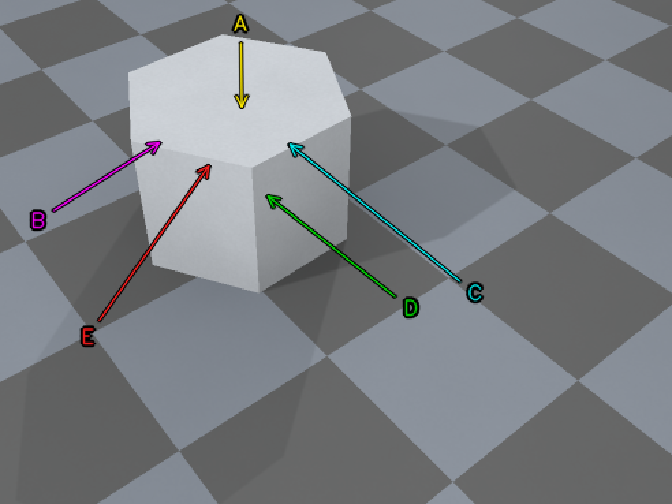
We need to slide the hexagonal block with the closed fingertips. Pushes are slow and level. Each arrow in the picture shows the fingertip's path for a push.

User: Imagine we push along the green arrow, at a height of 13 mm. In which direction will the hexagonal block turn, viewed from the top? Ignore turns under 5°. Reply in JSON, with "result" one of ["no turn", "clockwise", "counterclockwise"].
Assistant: {"result": "no turn"}
